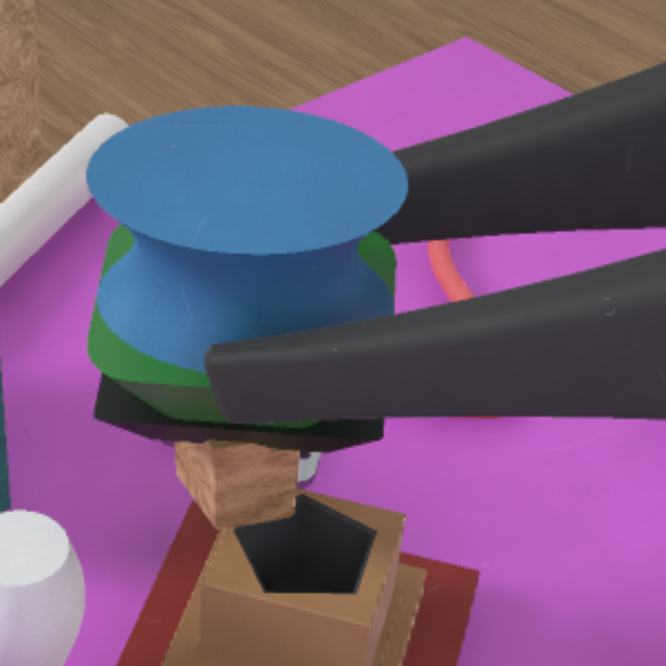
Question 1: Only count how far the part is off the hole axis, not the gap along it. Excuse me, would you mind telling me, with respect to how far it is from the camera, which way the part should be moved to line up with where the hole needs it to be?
Nearer the camera
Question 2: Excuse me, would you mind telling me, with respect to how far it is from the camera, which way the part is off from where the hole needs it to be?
Too far from the camera
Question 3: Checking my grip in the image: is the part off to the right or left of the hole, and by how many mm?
Left, 15 mm
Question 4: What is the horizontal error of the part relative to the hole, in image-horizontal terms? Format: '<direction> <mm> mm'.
left 15 mm
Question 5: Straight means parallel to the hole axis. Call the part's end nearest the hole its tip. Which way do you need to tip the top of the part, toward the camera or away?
away
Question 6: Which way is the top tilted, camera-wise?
Toward the camera.
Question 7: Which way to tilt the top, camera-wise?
Away from the camera.
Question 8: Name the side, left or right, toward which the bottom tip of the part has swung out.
right
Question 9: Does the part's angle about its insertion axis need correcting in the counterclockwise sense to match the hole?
No.
